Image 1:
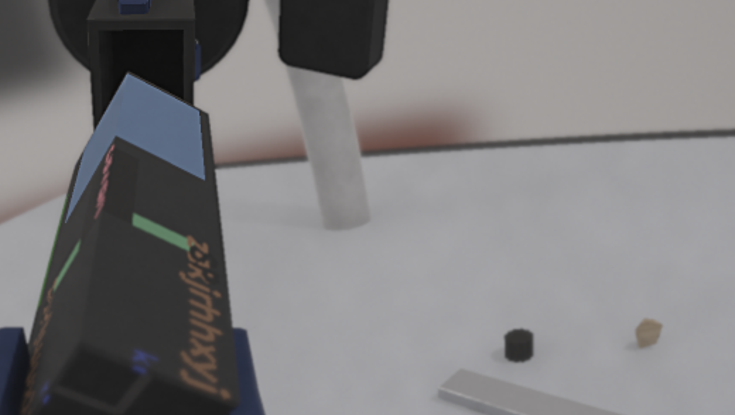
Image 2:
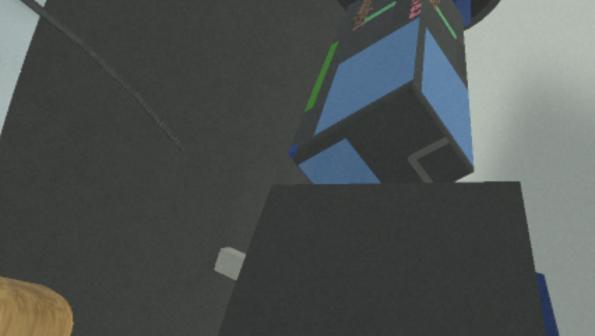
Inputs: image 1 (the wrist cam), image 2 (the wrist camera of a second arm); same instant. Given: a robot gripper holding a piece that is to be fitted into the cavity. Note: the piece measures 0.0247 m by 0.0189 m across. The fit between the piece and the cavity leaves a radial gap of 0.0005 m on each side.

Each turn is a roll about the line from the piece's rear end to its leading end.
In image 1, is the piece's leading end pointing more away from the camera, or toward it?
Away
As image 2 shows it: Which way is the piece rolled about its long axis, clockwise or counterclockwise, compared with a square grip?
Counterclockwise
